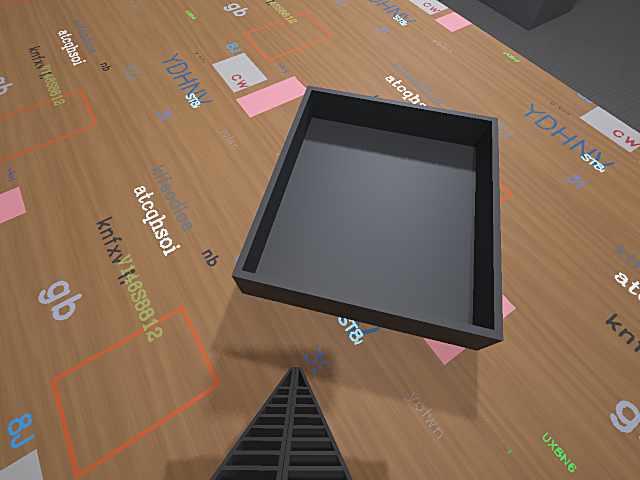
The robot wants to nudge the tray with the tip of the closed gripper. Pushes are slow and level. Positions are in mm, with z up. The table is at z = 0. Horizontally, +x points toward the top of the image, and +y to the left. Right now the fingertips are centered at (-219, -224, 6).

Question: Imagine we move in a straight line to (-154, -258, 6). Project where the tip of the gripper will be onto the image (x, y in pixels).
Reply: (357, 258)

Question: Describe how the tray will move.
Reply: It slides along with almost no turn.
